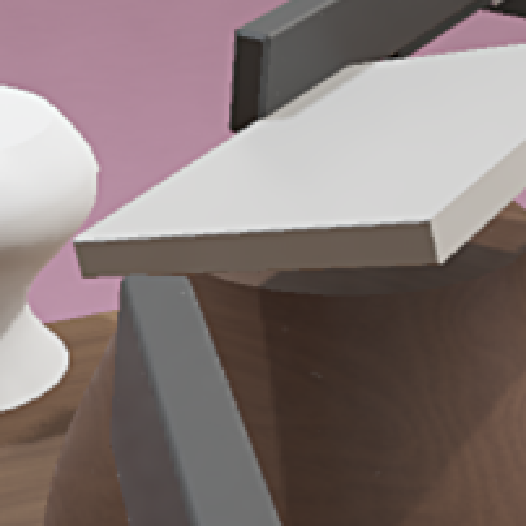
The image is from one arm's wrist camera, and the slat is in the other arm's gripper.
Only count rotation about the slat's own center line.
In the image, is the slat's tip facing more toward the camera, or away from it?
Toward
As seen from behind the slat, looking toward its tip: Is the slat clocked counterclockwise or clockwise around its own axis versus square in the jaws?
Clockwise
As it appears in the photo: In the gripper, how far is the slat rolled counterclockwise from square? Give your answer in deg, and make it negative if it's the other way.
18.6
